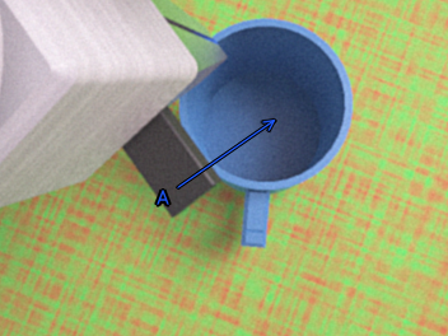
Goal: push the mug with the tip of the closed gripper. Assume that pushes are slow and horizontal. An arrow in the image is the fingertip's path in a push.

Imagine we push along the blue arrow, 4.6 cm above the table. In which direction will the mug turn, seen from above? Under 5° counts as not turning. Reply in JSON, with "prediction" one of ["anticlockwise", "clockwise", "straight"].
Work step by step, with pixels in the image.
The push goes from (178, 187) to (274, 120).
In the image, it goes mostly right.
The center of mass is at (262, 131).
The push's line passes through the center of mass.
Pushing right, through the center of mass, slides it with almost no turn.
Answer: {"prediction": "straight"}
